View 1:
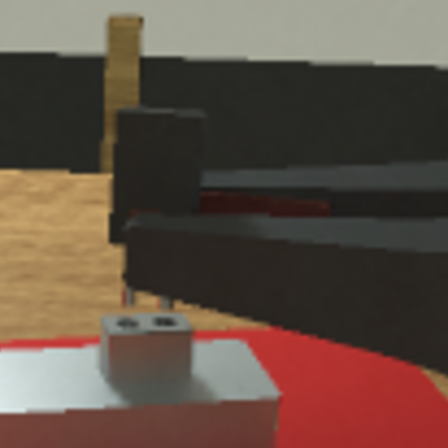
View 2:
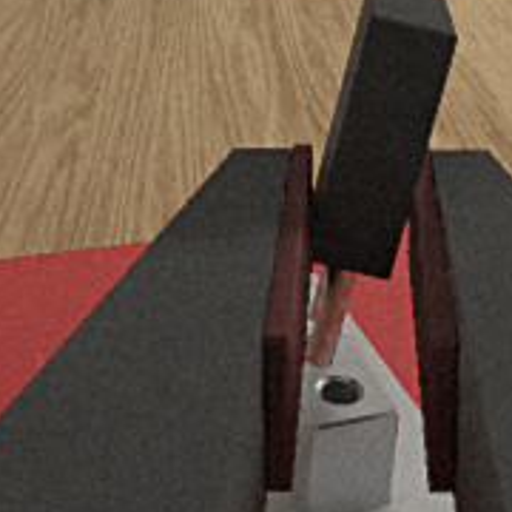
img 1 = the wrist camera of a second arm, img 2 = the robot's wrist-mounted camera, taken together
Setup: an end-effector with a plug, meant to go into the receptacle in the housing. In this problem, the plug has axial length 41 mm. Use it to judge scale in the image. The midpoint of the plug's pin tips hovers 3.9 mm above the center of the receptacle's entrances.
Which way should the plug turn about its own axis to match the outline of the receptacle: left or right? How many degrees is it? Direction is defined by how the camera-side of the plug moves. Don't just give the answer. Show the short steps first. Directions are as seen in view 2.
Across its tip, its midline runs from (307, 335) to (332, 341)
Matched to the receptacle, that would run from (308, 339) to (331, 338)
So it's rolled about 24° left
=> Right, 24°
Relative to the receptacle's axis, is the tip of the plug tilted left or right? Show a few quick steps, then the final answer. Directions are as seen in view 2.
Tip at (320, 338)
30 mm back along its center line: (385, 96)
If it were straight, that would be at (341, 89)
The difference has a component of 44.8 px right
At about 9.22 px/mm, that's 44.8 / 9.22 = 4.9 mm
Its upper end leans asin(4.9 / 30) = 9° that way, so its tip points left
=> Left
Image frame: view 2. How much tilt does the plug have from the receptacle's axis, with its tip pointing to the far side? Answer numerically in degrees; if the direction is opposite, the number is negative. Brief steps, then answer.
If it were straight, the plug would be seen about 58° from end-on
It's seen about 58° from end-on
Its upper end leans 58 - 58 = 0°
=> 0
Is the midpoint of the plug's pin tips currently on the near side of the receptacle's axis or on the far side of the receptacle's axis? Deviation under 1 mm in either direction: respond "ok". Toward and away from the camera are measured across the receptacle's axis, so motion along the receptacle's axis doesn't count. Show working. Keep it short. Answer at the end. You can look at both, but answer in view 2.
View 2: tip at (320, 338), receptacle at (326, 369)
View 1: tip at (147, 307), receptacle at (146, 322)
Let g be the gap along the axis, d the offset away from view 2's camera, and s the offset to the right in view 2
s ≈ -1.0 mm
In view 2 it looks 3.1 mm out along the axis: 0.83 g + 0.56 d = 3.1
In view 1 it looks 0.1 mm across the axis (right is positive): -0.98 d + 0.2 s = 0.1
Solving: g = 3.9 mm, d = -0.3 mm
=> ok
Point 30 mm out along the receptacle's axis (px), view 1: (153, 186)
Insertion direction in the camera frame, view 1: [-0.01, 0.90, 0.43]
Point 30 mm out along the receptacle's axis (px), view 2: (348, 123)
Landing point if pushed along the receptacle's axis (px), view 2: (317, 369)
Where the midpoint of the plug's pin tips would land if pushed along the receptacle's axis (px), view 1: (147, 324)
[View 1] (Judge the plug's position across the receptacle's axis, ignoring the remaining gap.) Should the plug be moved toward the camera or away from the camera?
away from the camera
